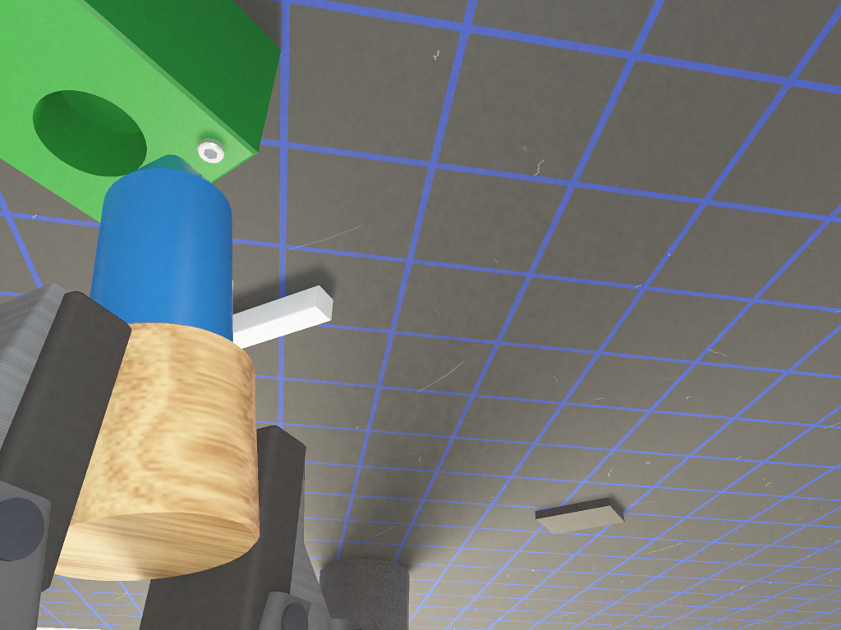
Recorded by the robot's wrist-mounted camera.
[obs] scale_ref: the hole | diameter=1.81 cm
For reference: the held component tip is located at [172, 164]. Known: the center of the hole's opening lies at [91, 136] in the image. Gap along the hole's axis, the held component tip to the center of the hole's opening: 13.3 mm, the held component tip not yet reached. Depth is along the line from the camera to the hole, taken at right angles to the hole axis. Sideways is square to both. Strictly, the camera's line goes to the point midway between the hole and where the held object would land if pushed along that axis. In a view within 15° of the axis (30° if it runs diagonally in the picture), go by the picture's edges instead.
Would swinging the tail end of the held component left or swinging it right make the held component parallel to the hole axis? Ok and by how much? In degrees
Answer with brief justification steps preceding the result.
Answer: Tip at [172, 164]
50 mm back along its center line: [152, 476]
If it were straight, that would be at [67, 476]
The difference has a component of 77.9 px right
At about 9.85 px/mm, that's 77.9 / 9.85 = 7.9 mm
Its tail end leans asin(7.9 / 50) = 9° that way, so its tip points left
Final answer: 9° left
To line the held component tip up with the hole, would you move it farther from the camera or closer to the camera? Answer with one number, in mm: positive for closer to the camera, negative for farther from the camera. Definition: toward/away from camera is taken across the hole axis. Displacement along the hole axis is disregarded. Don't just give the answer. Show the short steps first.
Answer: Tip at [172, 164], hole at [91, 136]
Gap along the axis ≈ 13.3 mm
Pushed straight in, it lands at [190, 110]
Its miss has a component of 64.8 px closer to the camera
Scale that way ≈ 4.45 px/mm
Offset = 64.8 / 4.45 = 14.6 mm
Final answer: -14.6
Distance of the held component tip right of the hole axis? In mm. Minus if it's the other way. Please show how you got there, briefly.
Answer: Tip at [172, 164], hole at [91, 136]
Gap along the axis ≈ 13.3 mm
Pushed straight in, it lands at [190, 110]
Its miss has a component of 82.8 px right
Scale that way ≈ 6.71 px/mm
Offset = 82.8 / 6.71 = 12.3 mm
Final answer: 12.3
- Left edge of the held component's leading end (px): [159, 160]
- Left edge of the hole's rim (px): [33, 111]
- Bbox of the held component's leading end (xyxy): [158, 154, 186, 174]
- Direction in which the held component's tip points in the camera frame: [-0.17, -0.81, 0.56]
